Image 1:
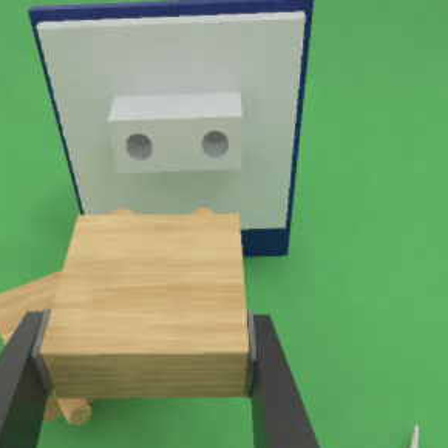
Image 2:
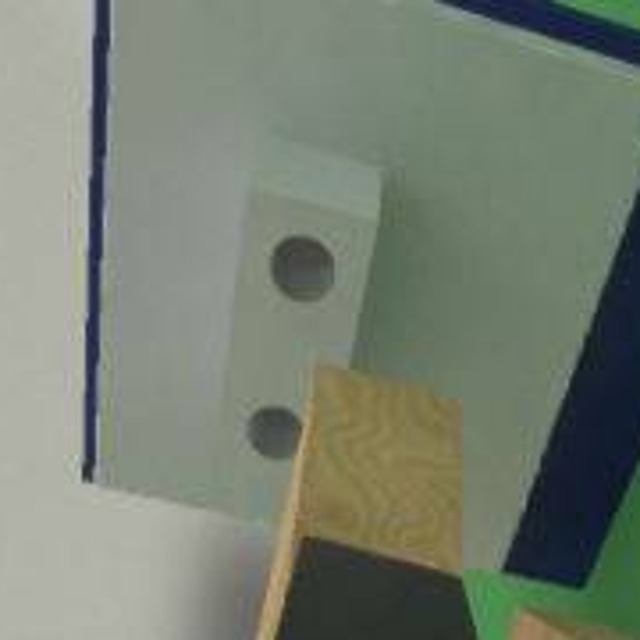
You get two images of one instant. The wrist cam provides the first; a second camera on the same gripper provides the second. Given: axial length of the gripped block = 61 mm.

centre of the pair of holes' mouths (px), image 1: (177, 145)
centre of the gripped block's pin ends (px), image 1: (163, 219)
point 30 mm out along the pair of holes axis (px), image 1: (173, 198)
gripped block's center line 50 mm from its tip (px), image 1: (151, 341)
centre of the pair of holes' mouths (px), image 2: (288, 356)
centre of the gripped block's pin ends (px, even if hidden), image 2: (349, 497)
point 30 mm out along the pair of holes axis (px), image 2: (268, 478)
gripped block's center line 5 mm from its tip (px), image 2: (347, 520)
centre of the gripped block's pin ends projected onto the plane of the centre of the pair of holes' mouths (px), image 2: (357, 403)
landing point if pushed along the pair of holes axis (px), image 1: (166, 178)

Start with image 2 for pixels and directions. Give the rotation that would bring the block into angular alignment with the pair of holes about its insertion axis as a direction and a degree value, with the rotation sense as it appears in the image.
anticlockwise 2 deg

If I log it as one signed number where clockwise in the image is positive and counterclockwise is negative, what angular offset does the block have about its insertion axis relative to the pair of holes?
2°

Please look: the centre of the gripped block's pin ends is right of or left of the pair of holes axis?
right

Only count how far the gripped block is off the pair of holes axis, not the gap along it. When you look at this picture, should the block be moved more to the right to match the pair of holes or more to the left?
left

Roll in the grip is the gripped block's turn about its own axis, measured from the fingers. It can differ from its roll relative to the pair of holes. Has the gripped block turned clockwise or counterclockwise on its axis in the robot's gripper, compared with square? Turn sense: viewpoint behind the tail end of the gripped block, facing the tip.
counterclockwise

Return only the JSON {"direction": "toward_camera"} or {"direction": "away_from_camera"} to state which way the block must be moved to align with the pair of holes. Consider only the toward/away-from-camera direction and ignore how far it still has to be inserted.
{"direction": "toward_camera"}

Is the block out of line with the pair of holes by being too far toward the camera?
No

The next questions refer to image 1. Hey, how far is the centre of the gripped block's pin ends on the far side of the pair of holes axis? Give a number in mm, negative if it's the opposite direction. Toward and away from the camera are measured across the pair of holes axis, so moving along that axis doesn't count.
11.1

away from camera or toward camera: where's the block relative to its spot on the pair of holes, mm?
away from camera, 11.1 mm
